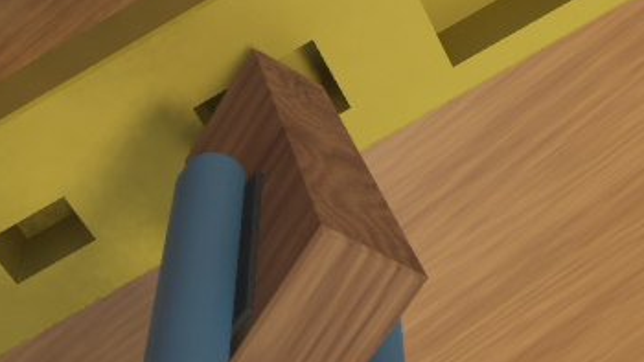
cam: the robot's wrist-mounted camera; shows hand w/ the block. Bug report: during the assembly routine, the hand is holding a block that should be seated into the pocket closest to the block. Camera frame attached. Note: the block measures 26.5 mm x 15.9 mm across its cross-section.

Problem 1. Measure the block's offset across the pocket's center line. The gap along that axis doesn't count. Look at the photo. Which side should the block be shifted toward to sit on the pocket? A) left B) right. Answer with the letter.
B

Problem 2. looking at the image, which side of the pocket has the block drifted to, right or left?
left

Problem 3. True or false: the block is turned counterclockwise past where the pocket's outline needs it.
True
